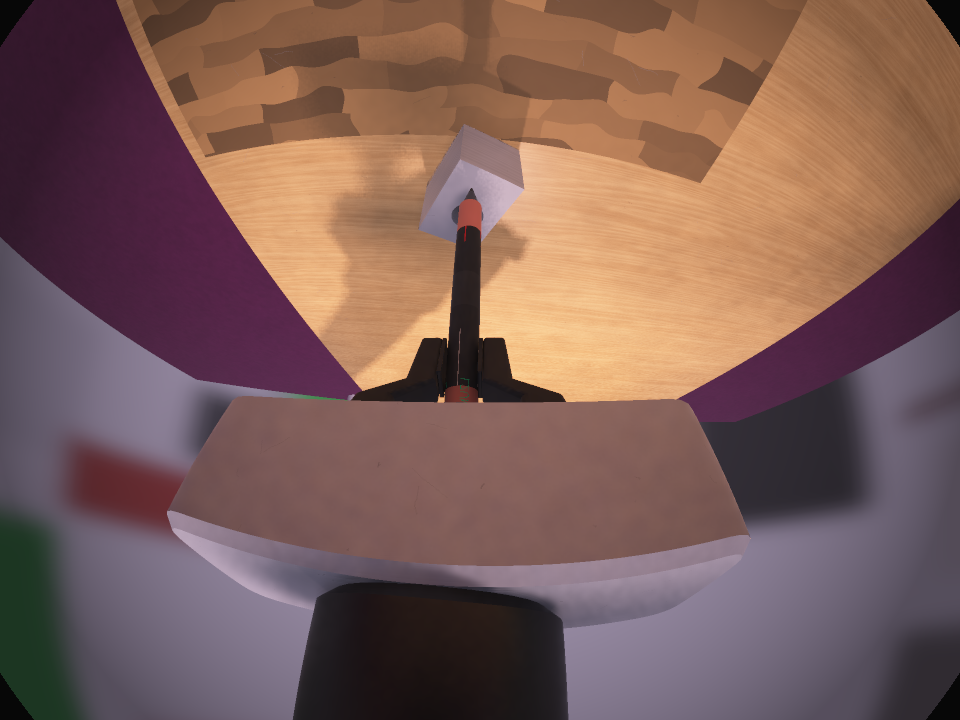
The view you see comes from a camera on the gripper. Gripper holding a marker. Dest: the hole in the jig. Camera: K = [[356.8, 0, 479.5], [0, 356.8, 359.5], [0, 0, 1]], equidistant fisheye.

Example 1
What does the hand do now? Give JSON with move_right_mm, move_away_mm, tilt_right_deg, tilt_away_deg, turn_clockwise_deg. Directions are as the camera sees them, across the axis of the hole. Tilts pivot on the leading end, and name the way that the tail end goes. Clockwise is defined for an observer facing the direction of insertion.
{"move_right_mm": -1.5, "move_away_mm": 21.3, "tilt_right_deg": 0, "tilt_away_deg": 2, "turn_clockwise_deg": 0}
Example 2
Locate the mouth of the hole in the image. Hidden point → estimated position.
(467, 216)
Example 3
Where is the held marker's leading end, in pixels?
(471, 188)
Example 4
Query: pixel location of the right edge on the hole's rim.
(483, 217)
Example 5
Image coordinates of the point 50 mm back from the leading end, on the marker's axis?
(468, 246)
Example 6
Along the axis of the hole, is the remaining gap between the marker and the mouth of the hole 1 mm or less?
Yes
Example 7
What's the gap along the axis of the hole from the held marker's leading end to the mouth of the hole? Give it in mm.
0 mm
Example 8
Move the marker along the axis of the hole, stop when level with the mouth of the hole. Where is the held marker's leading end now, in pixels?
(471, 188)
